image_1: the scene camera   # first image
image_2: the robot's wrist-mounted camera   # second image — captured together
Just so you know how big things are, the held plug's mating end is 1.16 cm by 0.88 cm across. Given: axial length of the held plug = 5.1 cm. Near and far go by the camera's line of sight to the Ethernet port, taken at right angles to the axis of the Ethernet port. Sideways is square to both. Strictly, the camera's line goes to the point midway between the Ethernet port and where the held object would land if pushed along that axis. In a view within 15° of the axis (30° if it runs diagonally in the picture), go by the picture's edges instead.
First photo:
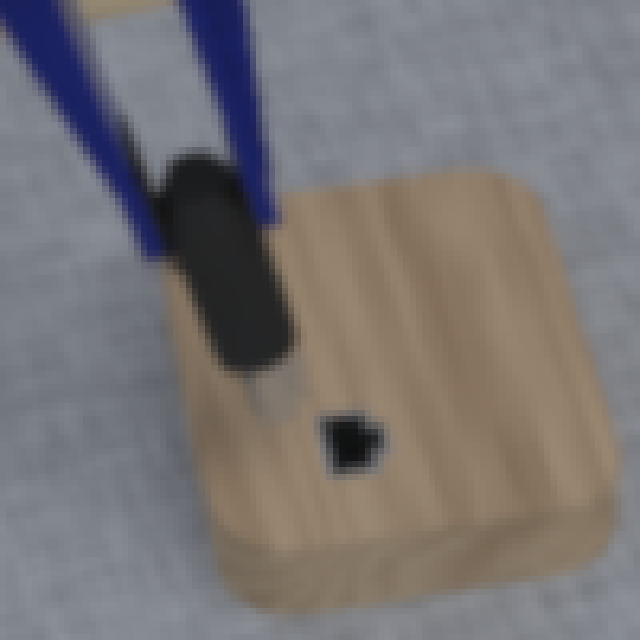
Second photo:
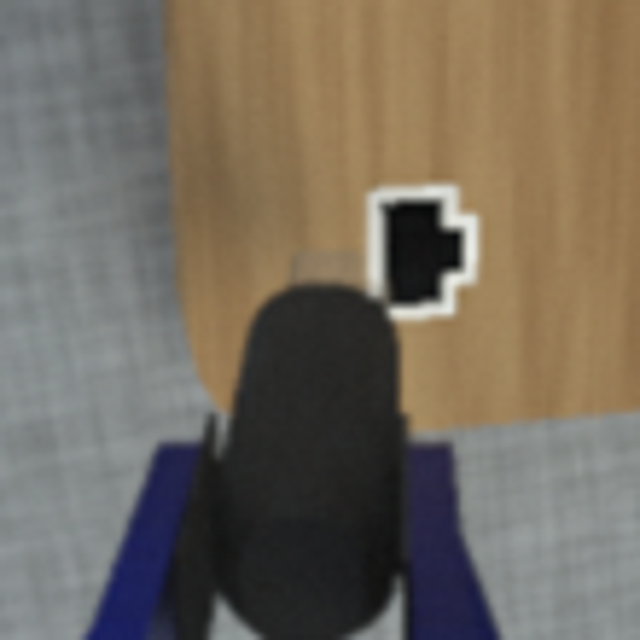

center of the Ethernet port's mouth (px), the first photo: (348, 443)
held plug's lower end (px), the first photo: (277, 396)
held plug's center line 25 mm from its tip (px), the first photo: (237, 292)
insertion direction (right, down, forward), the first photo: [-0.02, 0.68, 0.73]
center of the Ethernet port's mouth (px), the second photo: (412, 253)
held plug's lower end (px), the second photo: (330, 305)
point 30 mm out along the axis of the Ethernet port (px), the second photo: (487, 363)
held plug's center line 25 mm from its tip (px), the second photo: (318, 419)
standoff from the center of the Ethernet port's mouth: 0.0132 m
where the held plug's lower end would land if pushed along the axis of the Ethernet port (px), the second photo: (307, 260)
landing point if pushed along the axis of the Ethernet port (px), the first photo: (280, 453)
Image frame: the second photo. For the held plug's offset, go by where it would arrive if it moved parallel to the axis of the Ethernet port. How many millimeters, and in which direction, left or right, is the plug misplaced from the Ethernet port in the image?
9.6 mm, left
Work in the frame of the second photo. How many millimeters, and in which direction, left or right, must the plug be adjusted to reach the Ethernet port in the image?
9.6 mm, right
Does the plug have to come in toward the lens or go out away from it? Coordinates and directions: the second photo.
out
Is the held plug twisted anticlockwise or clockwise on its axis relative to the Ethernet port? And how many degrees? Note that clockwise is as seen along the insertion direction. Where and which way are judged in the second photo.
0 degrees
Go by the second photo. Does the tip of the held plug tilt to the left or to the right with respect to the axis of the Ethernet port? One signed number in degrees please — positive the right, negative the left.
11
